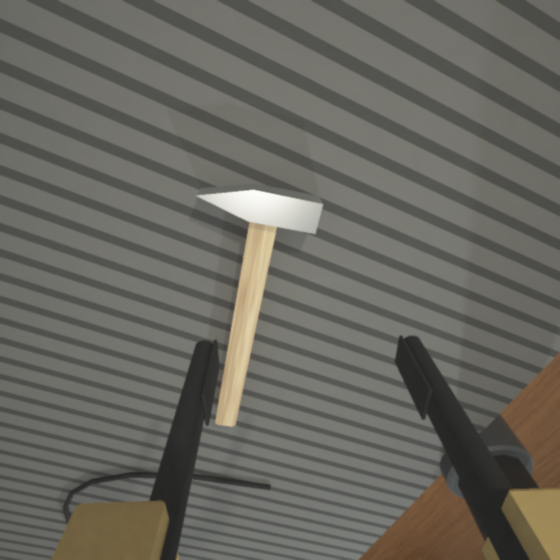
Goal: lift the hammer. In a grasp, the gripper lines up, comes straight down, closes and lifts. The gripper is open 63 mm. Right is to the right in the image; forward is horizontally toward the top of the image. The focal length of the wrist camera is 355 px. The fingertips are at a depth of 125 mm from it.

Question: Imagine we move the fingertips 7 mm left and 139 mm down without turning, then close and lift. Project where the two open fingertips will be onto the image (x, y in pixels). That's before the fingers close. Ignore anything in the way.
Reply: [233, 226] and [323, 224]

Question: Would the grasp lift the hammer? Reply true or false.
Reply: true
